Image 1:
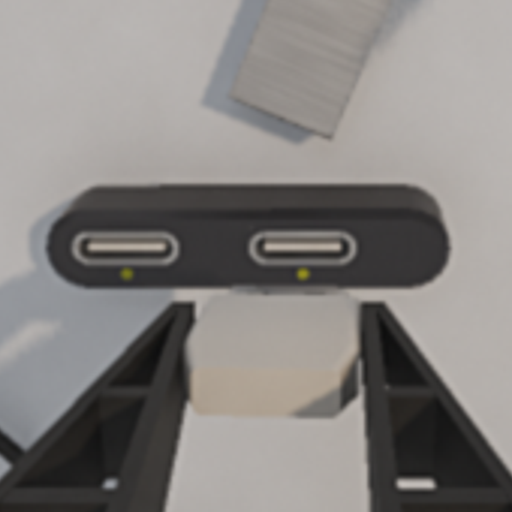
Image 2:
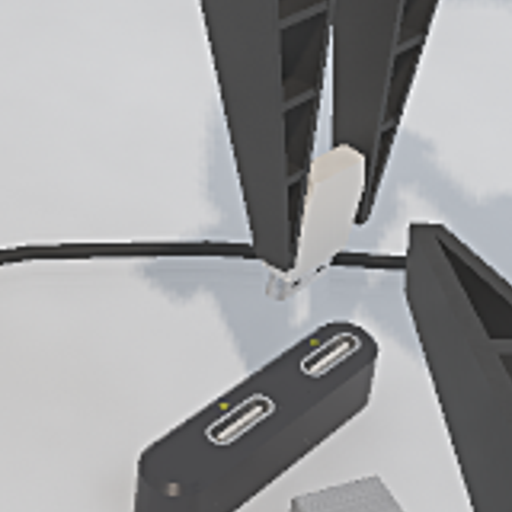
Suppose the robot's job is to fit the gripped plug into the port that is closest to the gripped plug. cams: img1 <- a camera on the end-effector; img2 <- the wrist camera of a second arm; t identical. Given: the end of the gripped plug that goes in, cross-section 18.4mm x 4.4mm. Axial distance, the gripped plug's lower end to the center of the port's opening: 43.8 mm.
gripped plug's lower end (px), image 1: (288, 301)
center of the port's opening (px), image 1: (302, 248)
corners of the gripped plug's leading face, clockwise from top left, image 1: (225, 285), (350, 287), (350, 317), (225, 315)
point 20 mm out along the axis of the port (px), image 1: (297, 291)
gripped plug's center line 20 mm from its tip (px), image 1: (274, 356)
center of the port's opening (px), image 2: (240, 419)
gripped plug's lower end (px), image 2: (297, 282)
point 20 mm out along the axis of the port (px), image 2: (250, 349)
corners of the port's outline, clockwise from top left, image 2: (205, 432), (258, 395), (274, 406), (222, 444)
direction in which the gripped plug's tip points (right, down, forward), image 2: [-0.16, 0.88, 0.46]
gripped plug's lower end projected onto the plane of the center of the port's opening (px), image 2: (272, 441)
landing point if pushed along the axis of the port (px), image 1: (300, 202)

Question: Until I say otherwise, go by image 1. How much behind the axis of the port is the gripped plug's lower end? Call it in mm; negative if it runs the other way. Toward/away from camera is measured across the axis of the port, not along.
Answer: -9.1

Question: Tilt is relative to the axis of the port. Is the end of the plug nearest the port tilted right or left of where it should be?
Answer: right

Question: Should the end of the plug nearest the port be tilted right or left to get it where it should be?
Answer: left

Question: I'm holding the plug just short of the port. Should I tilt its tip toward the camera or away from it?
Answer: Toward the camera.

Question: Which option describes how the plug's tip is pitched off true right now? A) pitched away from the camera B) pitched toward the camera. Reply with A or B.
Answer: A

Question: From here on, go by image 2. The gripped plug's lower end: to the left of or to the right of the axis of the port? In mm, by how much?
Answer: 7.8 mm right

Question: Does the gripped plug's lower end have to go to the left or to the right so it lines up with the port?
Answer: left
